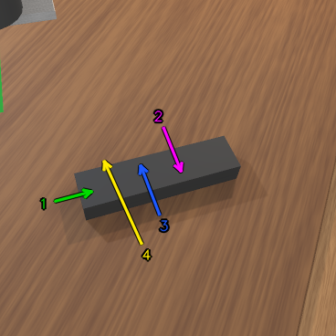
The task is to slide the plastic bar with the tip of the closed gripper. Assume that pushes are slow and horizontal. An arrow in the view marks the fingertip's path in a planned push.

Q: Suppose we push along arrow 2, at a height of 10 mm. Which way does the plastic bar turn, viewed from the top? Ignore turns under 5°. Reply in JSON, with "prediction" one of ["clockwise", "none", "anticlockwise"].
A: {"prediction": "clockwise"}
